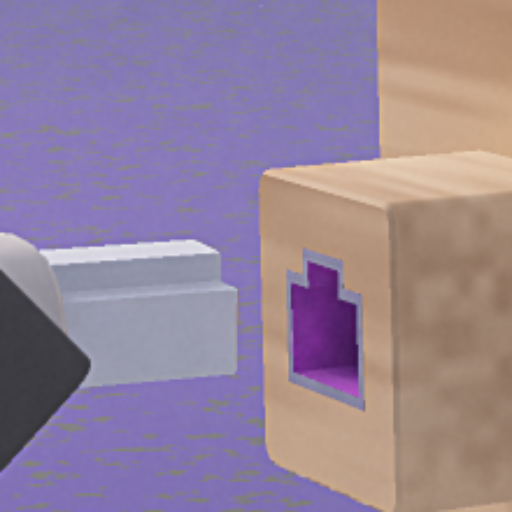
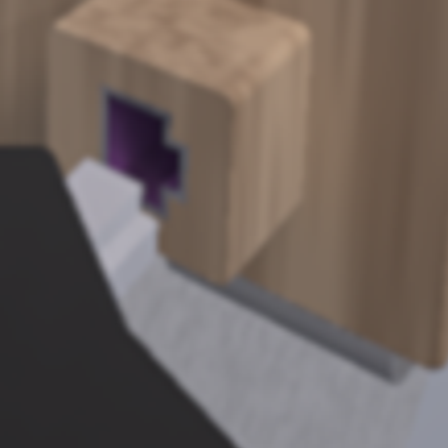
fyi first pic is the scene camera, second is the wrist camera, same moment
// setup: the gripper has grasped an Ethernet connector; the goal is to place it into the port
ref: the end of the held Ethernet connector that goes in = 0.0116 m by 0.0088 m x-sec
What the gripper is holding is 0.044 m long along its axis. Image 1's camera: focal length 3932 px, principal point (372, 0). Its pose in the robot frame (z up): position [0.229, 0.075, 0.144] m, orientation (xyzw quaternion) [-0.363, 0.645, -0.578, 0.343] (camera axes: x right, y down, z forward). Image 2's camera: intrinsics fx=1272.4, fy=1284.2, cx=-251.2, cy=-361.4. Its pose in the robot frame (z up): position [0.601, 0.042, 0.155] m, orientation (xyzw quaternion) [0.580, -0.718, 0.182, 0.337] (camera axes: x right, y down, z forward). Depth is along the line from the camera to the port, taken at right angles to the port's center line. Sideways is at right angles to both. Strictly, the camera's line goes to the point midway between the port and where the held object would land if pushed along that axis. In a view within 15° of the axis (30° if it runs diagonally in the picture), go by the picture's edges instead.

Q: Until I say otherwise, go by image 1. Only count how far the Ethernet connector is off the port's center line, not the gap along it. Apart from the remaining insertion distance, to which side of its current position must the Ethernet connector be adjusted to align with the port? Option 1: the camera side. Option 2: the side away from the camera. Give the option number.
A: 2
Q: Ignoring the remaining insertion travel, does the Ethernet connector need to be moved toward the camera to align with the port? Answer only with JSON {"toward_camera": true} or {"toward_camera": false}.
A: {"toward_camera": false}
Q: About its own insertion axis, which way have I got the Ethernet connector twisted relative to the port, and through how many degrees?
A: Clockwise, through 4 degrees.
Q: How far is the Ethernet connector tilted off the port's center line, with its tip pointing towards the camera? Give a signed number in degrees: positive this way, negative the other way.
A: -1
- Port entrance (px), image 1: (324, 338)
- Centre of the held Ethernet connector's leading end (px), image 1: (208, 315)
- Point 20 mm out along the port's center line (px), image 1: (89, 365)
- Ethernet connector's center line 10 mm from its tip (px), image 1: (88, 325)
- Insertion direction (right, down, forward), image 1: [0.90, -0.06, 0.43]
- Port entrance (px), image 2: (134, 151)
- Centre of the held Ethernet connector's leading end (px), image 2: (111, 214)
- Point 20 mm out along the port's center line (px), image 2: (40, 235)
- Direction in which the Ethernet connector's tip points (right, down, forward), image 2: [0.70, -0.20, 0.69]
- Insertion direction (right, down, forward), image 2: [0.72, -0.19, 0.67]
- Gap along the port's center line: 10.5 mm
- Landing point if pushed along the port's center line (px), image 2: (158, 171)
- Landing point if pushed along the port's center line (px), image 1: (330, 302)
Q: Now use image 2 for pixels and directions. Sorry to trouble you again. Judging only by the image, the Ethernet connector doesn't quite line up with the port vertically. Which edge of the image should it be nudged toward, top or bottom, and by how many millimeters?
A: Top, 3.2 mm
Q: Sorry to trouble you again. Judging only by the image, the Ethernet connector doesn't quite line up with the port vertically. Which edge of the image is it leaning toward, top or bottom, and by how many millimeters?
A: Bottom, 3.2 mm
